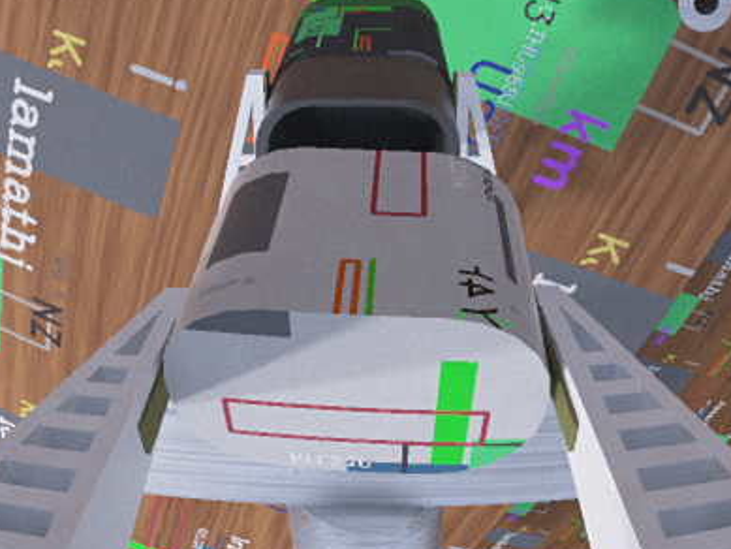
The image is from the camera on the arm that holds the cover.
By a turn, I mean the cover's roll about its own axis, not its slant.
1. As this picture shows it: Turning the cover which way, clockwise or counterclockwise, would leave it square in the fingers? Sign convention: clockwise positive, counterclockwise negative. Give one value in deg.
-2
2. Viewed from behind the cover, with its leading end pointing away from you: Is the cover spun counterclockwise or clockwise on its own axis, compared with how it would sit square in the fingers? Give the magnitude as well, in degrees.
2 deg clockwise
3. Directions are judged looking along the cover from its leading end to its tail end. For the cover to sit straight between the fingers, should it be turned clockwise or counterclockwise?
Clockwise
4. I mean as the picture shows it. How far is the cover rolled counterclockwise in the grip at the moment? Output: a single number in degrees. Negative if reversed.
-2
